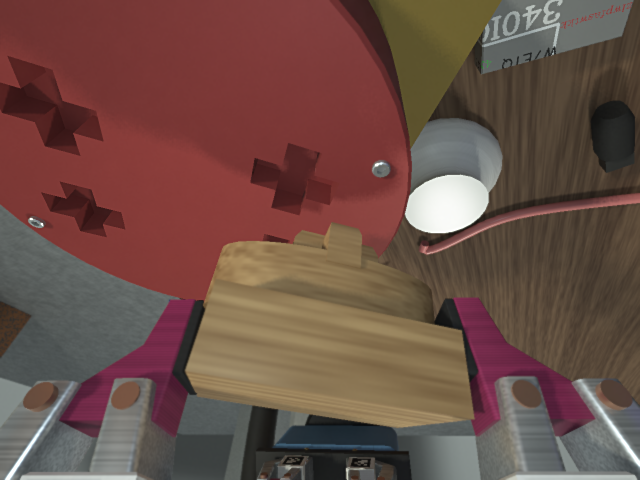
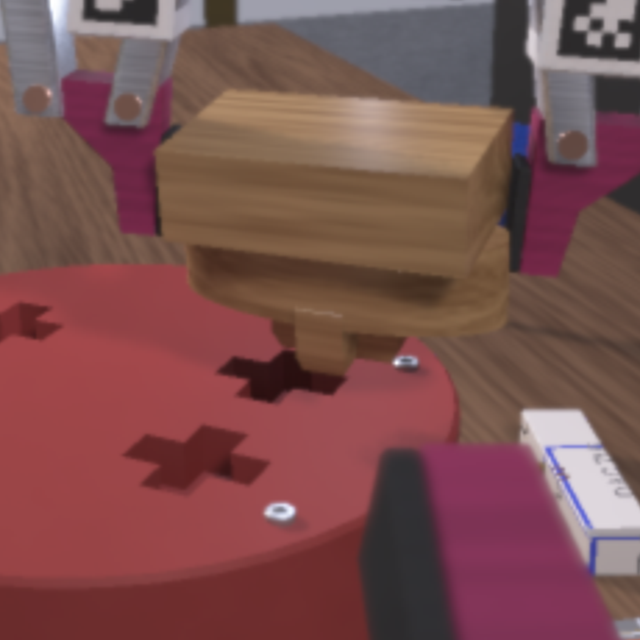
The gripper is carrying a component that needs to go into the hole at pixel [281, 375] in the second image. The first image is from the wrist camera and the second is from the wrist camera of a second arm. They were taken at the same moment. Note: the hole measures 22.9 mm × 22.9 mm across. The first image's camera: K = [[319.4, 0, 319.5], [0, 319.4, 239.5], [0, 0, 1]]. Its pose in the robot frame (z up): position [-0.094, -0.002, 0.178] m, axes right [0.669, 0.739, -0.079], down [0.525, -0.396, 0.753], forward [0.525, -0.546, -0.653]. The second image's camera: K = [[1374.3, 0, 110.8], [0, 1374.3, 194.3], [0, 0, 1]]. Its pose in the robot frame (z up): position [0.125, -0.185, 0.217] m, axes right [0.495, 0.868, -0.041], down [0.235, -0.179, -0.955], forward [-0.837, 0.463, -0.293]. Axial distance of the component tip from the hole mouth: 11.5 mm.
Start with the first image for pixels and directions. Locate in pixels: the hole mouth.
[294, 183]
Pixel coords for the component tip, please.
[334, 245]
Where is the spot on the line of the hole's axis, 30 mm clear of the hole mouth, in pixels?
[275, 274]
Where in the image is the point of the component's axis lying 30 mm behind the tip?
[322, 359]
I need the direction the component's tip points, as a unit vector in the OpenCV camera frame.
[0.11, -0.82, 0.57]
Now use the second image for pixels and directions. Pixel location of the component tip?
[342, 345]
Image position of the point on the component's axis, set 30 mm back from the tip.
[336, 182]
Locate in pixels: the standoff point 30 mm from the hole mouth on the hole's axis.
[280, 219]
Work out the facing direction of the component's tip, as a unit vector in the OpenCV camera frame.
[0.10, 0.92, 0.38]
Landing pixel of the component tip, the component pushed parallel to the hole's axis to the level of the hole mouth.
[341, 406]
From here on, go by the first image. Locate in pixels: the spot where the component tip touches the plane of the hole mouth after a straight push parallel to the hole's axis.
[335, 215]
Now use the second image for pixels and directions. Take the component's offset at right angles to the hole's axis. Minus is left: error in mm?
10.7 mm
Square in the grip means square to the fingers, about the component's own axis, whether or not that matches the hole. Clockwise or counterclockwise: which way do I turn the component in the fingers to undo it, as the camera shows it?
counterclockwise
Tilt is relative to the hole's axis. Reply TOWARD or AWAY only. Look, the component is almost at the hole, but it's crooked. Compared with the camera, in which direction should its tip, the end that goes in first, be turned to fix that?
TOWARD
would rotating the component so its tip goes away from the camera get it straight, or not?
no
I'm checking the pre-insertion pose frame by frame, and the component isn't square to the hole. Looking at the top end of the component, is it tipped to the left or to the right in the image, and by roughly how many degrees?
To the left, about 2.3°
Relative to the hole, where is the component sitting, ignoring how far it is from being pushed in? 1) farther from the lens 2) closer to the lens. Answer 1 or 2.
2
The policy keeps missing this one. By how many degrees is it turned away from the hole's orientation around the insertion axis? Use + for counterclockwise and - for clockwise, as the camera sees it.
1.9°
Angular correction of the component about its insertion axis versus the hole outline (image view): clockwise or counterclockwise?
clockwise
